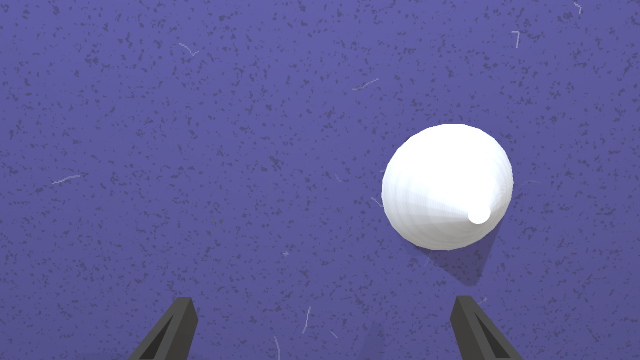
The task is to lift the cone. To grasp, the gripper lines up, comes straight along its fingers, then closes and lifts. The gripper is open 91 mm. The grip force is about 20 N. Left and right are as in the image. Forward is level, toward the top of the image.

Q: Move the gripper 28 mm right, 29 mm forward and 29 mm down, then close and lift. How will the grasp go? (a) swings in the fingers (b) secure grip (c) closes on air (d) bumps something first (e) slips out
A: d
